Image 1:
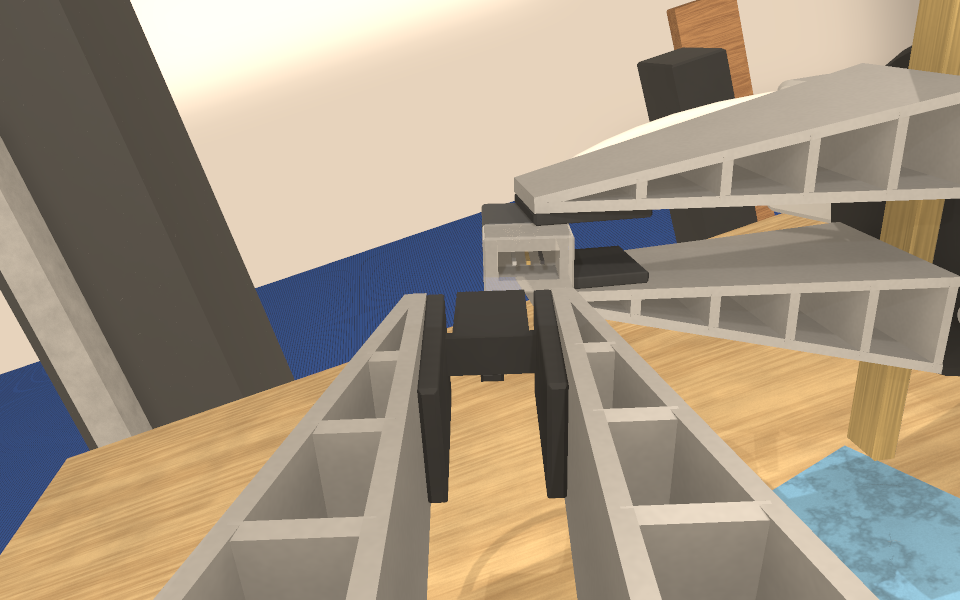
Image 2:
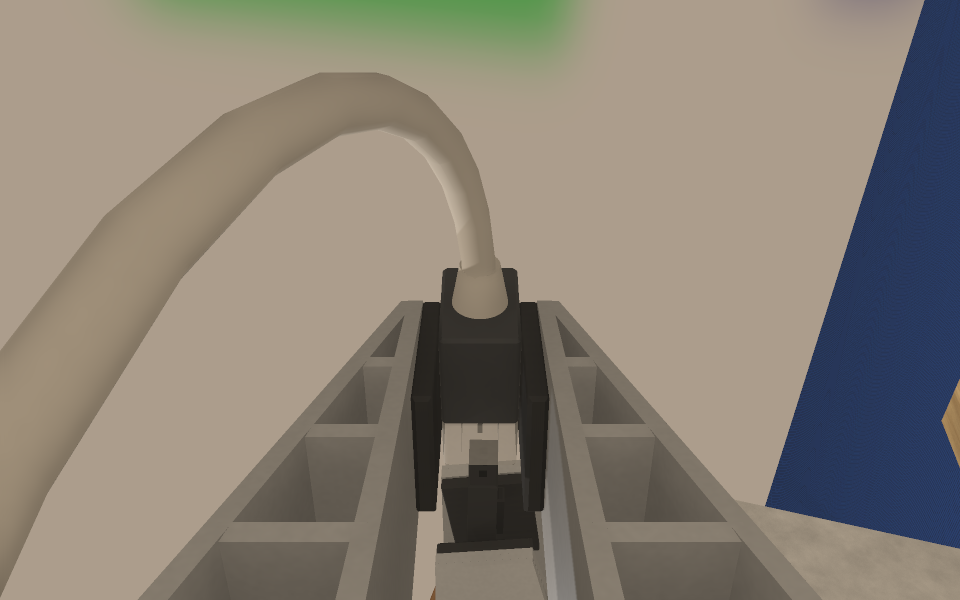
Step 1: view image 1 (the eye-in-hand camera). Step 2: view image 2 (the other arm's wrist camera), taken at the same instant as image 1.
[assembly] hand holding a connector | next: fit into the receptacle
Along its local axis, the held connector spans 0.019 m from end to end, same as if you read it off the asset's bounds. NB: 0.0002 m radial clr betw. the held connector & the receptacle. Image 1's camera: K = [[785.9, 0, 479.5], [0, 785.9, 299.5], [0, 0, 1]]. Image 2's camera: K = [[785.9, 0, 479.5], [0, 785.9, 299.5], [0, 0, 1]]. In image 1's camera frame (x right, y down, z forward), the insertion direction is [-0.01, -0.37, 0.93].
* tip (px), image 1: [491, 305]
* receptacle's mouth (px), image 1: [528, 265]
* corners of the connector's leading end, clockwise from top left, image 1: [457, 291], [524, 288], [525, 318], [458, 321]
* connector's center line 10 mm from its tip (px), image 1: [491, 330]
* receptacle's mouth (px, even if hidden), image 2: [479, 425]
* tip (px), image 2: [483, 462]
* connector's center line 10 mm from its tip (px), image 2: [482, 498]
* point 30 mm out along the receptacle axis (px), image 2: [479, 543]
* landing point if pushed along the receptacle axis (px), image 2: [483, 393]
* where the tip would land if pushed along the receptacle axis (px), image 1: [489, 269]

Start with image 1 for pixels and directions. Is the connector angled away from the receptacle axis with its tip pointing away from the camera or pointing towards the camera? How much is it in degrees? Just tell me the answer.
1 degree away

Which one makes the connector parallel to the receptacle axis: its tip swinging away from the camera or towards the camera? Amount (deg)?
1 degree towards

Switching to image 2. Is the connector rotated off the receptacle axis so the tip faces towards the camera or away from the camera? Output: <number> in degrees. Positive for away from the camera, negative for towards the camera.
-1

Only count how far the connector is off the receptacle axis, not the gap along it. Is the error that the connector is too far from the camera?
Yes

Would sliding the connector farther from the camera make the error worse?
Yes
